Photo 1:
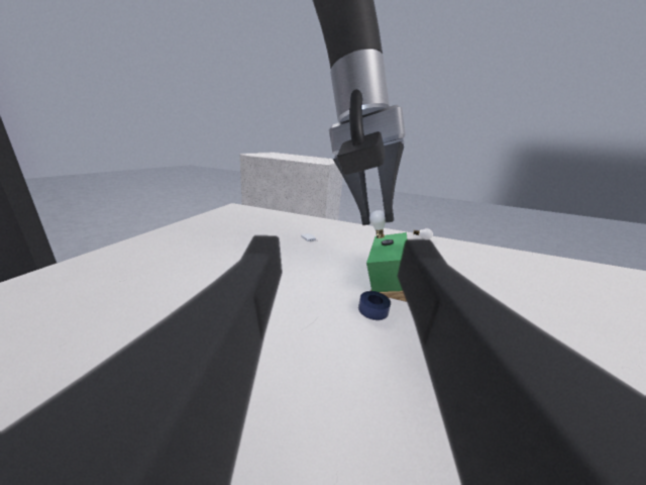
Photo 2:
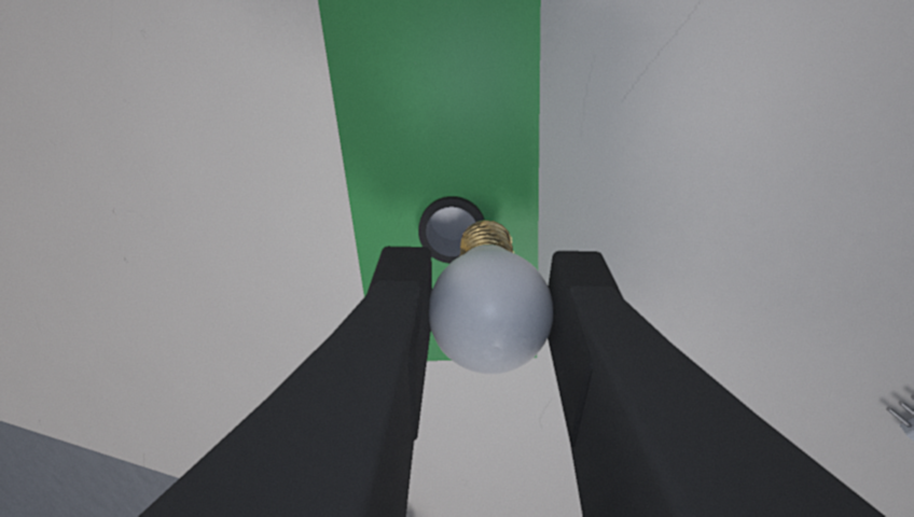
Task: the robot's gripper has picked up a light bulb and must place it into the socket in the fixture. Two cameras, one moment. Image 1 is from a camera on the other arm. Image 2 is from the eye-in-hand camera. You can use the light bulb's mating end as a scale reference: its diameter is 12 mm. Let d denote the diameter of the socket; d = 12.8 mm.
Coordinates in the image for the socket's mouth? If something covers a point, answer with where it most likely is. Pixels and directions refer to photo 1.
(387, 241)
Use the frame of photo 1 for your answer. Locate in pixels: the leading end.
(380, 237)
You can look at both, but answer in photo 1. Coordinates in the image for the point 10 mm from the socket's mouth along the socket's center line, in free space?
(386, 234)
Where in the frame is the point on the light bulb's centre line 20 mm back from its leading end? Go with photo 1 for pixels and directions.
(378, 223)
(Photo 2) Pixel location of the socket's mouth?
(452, 232)
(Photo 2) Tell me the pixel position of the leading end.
(485, 241)
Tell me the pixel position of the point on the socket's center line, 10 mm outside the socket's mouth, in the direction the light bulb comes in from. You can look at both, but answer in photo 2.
(450, 247)
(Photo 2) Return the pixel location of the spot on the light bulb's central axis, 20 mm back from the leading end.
(489, 291)
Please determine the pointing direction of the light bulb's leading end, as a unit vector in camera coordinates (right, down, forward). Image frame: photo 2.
[0.02, -0.52, 0.85]
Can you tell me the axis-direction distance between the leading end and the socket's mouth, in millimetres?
6.2 mm
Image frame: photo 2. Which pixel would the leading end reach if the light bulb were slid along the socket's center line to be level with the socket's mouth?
(485, 233)
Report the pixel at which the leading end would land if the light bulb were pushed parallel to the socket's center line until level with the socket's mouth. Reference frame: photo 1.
(381, 242)
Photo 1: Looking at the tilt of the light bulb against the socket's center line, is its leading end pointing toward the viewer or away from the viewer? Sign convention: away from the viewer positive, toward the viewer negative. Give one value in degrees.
-8.6
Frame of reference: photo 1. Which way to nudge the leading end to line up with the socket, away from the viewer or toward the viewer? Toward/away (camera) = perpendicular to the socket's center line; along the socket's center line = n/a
toward
